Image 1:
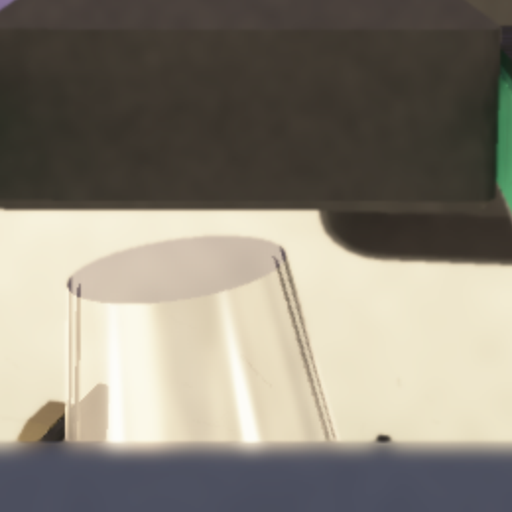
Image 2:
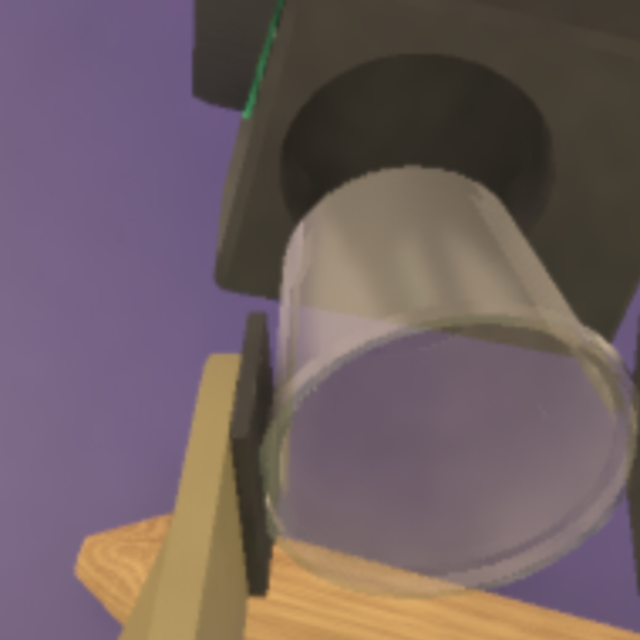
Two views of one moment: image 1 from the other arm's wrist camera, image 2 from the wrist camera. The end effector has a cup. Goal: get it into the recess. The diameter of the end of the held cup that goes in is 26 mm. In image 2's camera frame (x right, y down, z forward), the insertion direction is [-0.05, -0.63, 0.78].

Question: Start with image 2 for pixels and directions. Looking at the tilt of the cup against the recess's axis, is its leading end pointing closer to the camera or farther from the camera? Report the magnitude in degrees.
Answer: 0.8° closer
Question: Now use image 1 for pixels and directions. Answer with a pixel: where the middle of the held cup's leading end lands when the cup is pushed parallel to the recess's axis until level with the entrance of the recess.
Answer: (176, 154)
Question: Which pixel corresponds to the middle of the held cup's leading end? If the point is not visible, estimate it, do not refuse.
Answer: (176, 267)
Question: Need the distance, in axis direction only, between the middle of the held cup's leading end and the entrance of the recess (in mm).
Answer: 13.6
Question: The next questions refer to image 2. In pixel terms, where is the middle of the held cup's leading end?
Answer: (401, 264)
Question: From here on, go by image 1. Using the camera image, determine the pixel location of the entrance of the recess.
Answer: (187, 160)
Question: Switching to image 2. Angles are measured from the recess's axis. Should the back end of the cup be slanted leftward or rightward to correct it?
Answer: It should be slanted leftward.
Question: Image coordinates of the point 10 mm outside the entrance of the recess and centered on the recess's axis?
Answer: (421, 225)
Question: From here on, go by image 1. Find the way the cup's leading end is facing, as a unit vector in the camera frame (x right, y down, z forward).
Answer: [-0.13, -0.99, -0.11]
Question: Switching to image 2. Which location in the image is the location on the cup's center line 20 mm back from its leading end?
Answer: (433, 387)
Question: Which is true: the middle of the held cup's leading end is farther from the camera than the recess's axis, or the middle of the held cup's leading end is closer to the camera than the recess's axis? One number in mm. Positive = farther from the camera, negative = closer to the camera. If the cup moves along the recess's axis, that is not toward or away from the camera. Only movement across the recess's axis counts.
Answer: +2.5
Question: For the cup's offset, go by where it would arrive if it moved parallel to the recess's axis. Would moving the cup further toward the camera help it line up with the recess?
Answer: Yes
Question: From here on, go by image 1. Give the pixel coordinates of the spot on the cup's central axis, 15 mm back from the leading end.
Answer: (193, 388)
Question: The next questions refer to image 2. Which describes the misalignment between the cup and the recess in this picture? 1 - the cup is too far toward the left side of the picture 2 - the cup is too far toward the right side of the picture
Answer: 1
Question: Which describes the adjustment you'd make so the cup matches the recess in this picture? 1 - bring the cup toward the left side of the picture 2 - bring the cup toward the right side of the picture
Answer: 2
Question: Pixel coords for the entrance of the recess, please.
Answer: (418, 173)
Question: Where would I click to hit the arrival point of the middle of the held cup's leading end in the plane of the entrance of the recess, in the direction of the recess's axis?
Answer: (398, 192)
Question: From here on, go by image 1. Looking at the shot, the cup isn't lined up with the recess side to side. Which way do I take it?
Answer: Right
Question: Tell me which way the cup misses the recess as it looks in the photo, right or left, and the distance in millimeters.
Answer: Left, 1.3 millimeters
